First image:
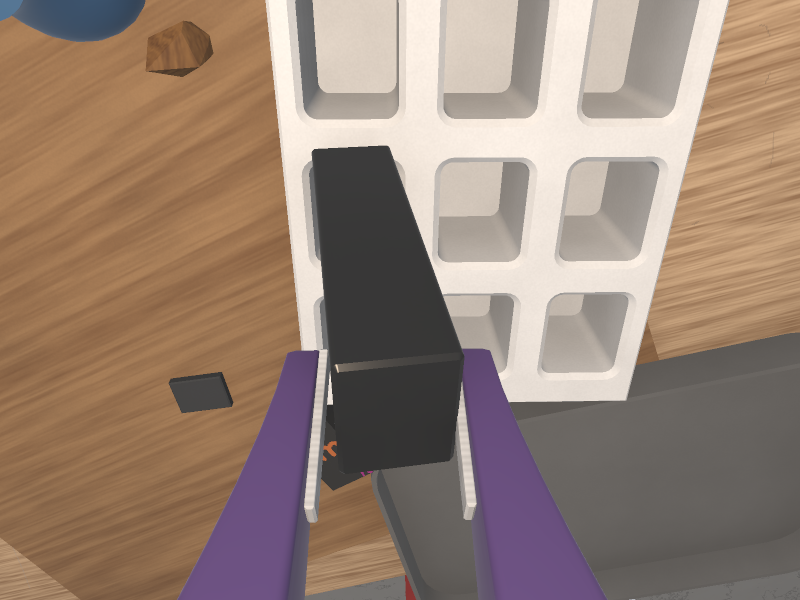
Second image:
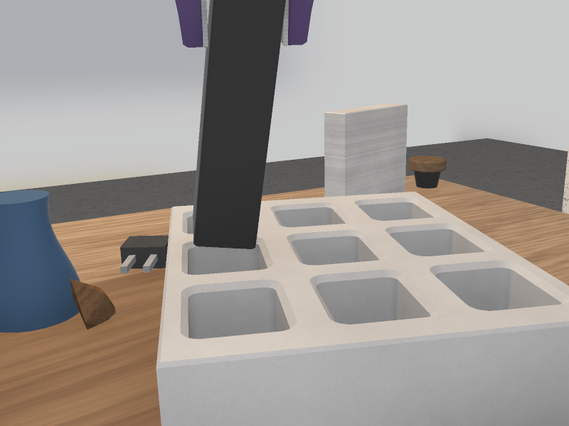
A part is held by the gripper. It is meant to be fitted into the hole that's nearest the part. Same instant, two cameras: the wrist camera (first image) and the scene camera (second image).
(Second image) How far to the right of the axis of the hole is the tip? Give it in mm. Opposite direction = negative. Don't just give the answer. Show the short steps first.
Tip at x=222, y=232, hole at x=225, y=254
Gap along the axis ≈ 5.2 mm
Pushed straight in, it lands at x=223, y=245
Its miss has a component of 1.7 px to the left
Scale that way ≈ 2.69 px/mm
Offset = 1.7 / 2.69 = 0.6 mm
Answer: -0.6
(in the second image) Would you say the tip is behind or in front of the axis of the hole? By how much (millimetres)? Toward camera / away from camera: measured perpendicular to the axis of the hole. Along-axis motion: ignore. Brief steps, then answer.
The second image: tip at x=222, y=232, hole at x=225, y=254
The first image: tip at x=352, y=191, hole at x=355, y=217
Let g be the gap along the axis, d the offset away from the second image's camera, and s the offset to the right in the second image
s ≈ -0.6 mm
In the second image it looks 8.3 mm out along the axis: 0.95 g + 0.32 d = 8.3
In the first image it looks -7.5 mm out along the axis: 0.37 g - 0.92 d - 0.1 s = -7.5
Solving: g = 5.3 mm, d = 10.3 mm
Answer: Behind, 10.3 mm
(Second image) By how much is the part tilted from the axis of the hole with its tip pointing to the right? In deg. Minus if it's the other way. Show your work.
Tip at x=222, y=232
50 mm back along its center line: x=235, y=102
If it were straight, that would be at x=215, y=99
The difference has a component of 19.8 px to the right
At about 2.84 px/mm, that's 19.8 / 2.84 = 7.0 mm
Its rear end leans asin(7.0 / 50) = 8° that way, so its tip points to the left
Answer: -8
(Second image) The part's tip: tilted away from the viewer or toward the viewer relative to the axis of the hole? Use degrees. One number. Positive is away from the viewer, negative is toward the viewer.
7
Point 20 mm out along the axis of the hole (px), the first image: x=352, y=243
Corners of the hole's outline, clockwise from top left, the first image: x=307, y=165, x=398, y=164, x=398, y=265, x=315, y=266
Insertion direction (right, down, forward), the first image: [-0.02, -0.50, 0.87]
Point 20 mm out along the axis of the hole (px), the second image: x=222, y=201
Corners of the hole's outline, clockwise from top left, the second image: x=187, y=242, x=257, y=237, x=269, y=267, x=187, y=273
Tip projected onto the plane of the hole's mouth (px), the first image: x=353, y=186
